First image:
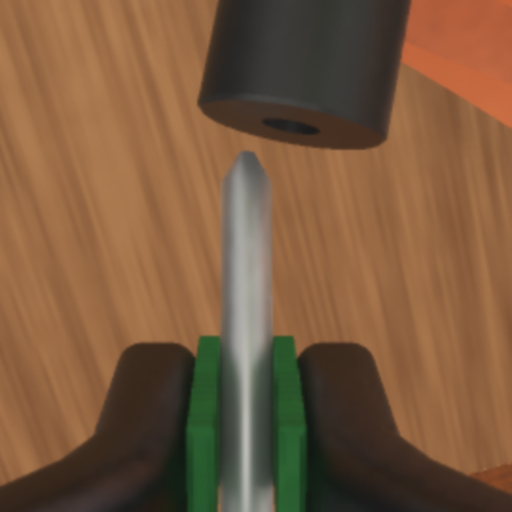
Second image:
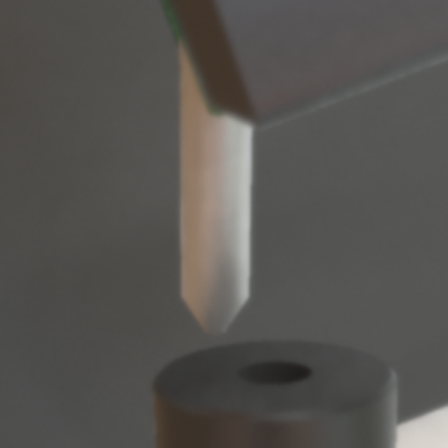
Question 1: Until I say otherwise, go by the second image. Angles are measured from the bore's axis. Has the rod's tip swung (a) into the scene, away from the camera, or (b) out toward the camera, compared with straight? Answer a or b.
a

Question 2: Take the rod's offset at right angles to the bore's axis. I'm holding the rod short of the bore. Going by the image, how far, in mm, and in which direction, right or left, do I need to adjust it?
4.1 mm, right

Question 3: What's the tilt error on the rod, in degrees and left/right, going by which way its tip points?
2° left

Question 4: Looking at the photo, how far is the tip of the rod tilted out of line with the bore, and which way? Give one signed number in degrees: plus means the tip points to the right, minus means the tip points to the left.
-2°

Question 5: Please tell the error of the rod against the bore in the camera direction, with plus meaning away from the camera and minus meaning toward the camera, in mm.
+2.9 mm

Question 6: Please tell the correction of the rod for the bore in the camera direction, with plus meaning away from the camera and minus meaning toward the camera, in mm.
-2.9 mm
